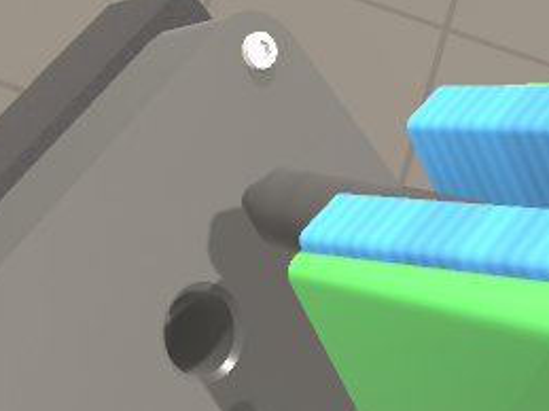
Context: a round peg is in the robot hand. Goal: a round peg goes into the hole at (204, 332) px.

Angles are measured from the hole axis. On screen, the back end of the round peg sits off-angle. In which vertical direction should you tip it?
Up

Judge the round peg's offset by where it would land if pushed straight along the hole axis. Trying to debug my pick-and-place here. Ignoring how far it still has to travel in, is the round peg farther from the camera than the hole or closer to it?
Closer

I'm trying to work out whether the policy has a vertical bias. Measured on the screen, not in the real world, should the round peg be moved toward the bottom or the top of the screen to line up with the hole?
Bottom

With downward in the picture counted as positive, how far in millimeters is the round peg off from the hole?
-14 mm

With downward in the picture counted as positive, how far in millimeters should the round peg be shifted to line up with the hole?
+14 mm
